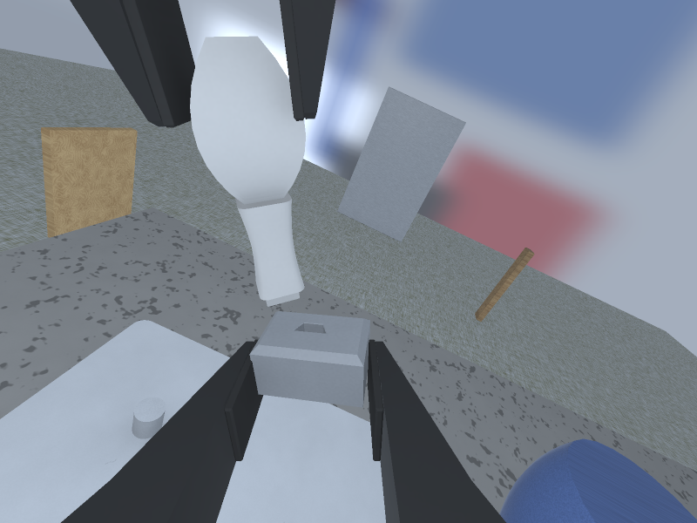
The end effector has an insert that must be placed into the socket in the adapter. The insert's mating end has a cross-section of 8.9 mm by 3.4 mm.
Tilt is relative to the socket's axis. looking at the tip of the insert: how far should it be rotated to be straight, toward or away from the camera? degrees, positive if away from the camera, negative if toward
-5°
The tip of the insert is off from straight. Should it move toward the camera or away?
toward
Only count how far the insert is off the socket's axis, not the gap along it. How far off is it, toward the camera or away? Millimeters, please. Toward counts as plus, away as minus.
-2 mm
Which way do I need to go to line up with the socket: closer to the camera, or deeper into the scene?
Closer to the camera.
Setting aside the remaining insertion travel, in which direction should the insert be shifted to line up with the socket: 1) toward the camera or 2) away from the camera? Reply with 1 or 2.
1
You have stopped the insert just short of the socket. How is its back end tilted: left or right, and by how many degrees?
Left, 3°
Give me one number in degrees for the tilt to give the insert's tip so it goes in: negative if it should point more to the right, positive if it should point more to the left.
+3°
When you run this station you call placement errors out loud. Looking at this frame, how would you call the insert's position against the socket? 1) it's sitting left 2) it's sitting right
1
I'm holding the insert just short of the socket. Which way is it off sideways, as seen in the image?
Left.
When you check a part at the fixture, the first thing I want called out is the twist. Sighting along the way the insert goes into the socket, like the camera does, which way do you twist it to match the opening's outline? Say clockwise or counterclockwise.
clockwise
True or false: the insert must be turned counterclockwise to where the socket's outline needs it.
False
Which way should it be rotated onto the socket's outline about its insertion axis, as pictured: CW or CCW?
CW
